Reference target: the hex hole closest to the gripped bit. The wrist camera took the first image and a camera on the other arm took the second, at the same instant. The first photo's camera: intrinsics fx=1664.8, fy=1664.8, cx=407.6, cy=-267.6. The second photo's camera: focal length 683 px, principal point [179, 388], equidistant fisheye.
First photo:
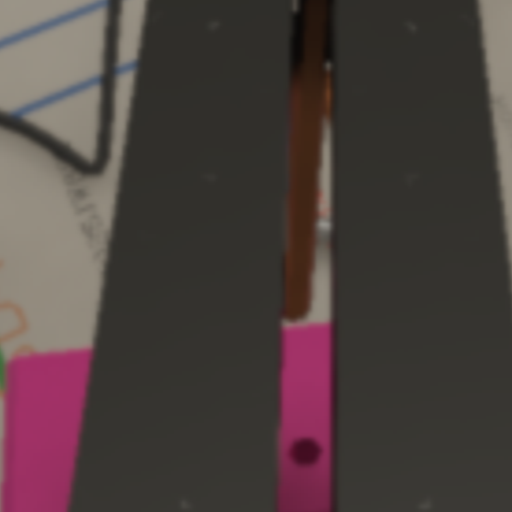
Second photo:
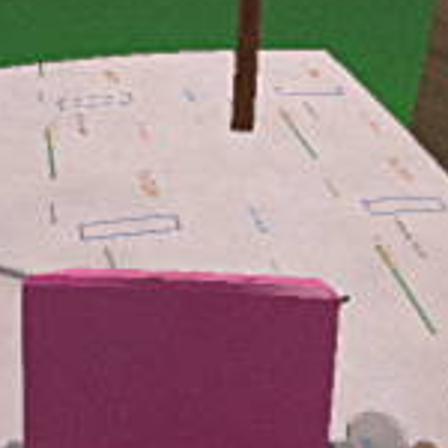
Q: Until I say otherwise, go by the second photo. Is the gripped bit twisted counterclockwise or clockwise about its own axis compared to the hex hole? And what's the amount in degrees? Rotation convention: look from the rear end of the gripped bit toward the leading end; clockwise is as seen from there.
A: Can't tell exactly from this view: probably between 18 degrees clockwise and 13 degrees counterclockwise. A closer look or another angle would help.

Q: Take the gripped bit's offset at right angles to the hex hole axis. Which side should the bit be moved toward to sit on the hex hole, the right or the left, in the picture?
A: right

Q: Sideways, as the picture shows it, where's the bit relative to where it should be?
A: Too far left

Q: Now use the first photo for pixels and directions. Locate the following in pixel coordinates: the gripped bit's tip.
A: [294, 311]

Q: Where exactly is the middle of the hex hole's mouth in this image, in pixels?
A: [305, 451]

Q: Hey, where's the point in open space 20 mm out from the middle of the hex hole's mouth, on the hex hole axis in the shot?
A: [307, 343]

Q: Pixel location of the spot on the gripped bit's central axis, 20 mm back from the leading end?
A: [302, 187]

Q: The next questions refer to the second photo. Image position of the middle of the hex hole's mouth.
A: [246, 279]

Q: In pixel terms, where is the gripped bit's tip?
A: [242, 131]

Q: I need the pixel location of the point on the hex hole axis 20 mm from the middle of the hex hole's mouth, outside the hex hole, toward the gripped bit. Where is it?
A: [250, 164]

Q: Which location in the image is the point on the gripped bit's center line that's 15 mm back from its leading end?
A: [247, 49]

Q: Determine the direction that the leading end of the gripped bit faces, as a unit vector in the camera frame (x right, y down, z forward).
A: [-0.07, 0.97, 0.22]

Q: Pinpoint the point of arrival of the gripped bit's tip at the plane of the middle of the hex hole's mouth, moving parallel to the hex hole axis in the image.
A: [236, 279]

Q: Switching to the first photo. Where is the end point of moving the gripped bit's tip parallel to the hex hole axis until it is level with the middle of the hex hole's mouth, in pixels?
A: [291, 453]
